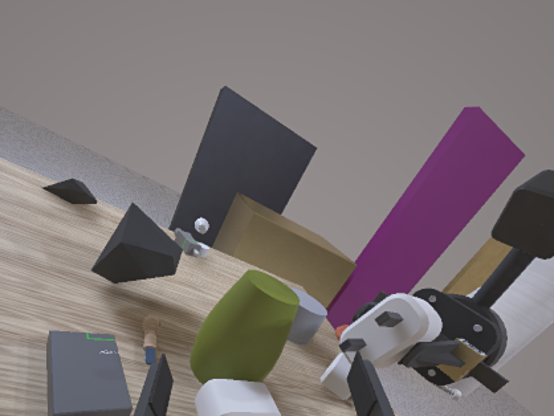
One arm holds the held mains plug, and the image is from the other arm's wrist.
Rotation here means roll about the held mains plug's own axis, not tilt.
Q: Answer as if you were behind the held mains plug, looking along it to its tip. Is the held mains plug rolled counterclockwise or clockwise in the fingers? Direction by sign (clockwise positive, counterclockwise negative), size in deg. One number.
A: -15

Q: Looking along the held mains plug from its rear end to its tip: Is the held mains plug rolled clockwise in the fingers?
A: No

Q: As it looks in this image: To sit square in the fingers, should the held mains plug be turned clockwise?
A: No

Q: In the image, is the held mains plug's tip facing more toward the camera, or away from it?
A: Toward

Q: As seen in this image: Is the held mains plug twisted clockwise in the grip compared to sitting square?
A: Yes
